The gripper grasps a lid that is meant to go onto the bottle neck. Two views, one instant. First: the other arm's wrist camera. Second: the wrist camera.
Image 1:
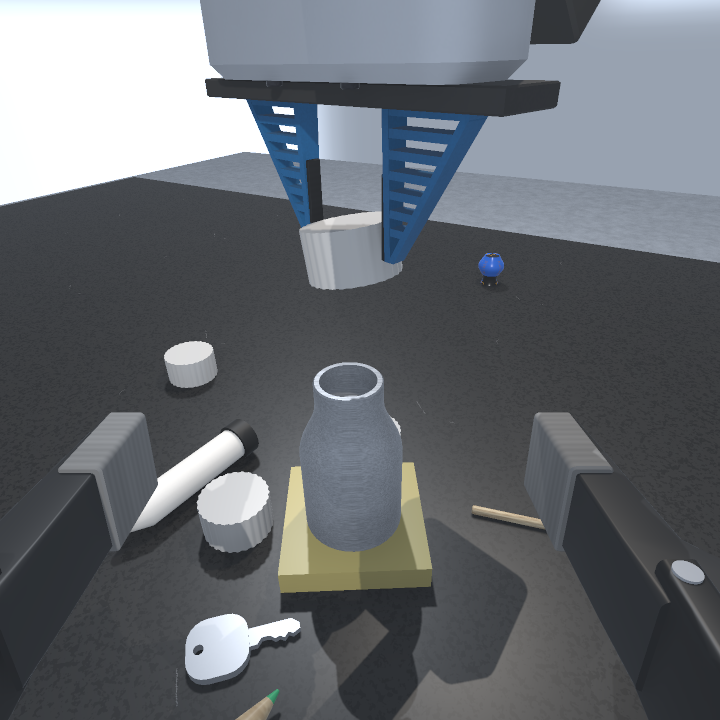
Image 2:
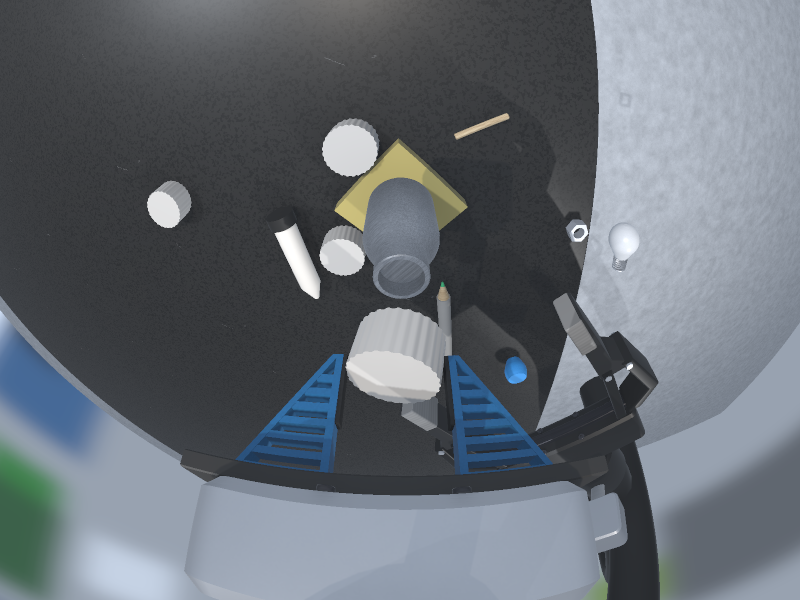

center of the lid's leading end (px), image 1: (355, 274)
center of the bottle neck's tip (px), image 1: (348, 380)
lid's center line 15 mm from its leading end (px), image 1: (349, 233)
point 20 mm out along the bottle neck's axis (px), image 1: (346, 336)
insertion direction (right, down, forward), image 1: [0.02, 0.85, 0.52]
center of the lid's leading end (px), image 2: (401, 338)
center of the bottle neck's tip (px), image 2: (401, 278)
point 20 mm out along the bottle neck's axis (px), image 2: (401, 307)
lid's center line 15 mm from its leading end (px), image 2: (394, 370)
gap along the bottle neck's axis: 43 mm
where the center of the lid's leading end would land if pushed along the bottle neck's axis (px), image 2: (401, 269)
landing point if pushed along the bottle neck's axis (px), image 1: (358, 374)
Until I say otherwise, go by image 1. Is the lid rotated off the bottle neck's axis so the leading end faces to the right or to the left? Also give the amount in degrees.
right, 7.4 degrees
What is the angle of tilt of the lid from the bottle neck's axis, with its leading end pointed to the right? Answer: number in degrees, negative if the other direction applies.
7.4
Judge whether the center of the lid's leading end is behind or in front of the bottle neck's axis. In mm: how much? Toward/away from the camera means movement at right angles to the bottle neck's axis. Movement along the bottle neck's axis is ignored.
behind, 4 mm
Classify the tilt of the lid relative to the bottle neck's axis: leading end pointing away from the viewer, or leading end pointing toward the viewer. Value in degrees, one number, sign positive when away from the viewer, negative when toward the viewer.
-7.3
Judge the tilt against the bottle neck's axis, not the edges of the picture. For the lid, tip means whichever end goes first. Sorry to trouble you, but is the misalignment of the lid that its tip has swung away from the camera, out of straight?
No
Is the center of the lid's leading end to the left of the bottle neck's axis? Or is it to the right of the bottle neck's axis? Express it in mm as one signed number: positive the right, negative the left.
4
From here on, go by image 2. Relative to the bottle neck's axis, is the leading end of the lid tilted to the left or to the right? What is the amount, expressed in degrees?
right, 10.4 degrees
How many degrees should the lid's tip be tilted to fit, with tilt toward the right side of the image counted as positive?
-10.4°
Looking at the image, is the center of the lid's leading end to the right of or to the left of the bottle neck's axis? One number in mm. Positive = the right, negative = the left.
0
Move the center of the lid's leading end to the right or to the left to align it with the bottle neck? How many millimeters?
0 mm
